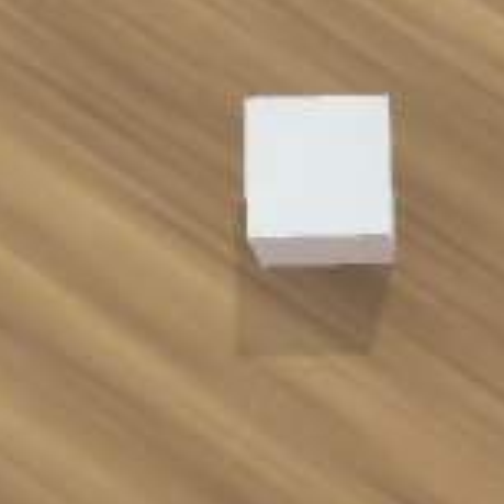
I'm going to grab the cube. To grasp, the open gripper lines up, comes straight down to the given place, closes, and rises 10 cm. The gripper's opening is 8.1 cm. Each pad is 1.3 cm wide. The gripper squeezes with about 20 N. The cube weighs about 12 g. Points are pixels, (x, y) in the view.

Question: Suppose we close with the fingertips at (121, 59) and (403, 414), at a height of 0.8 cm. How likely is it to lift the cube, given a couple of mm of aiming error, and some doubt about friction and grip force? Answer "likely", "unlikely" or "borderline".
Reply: unlikely
